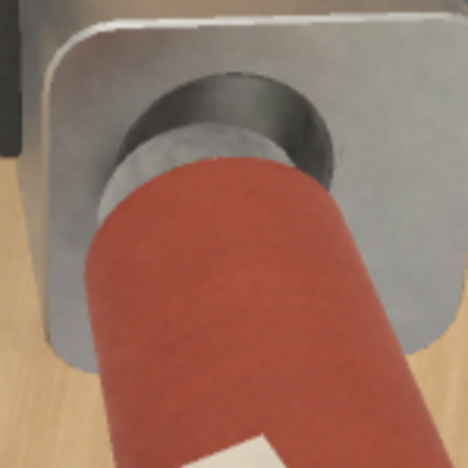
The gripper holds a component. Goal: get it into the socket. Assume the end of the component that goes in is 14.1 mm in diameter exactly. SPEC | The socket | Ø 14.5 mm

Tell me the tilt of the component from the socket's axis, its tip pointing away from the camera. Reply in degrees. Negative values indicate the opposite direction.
-7

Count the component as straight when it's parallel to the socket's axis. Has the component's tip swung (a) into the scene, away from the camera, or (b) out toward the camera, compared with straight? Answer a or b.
b

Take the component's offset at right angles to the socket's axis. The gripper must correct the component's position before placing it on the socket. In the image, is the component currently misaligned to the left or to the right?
To the left

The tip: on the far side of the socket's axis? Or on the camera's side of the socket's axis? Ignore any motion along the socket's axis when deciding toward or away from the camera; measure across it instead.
Far side

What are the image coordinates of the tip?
(198, 204)

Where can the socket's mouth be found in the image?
(224, 175)

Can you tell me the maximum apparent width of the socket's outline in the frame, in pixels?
210 px

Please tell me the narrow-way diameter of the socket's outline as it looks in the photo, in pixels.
179 px

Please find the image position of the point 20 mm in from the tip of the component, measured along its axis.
(258, 404)

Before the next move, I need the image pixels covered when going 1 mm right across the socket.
14.6

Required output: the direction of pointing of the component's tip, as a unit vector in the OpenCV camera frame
[-0.16, -0.64, 0.75]

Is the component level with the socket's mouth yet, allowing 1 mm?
Yes

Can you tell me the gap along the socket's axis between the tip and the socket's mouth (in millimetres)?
1.0 mm

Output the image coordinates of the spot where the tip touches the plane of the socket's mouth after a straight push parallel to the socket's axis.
(196, 197)
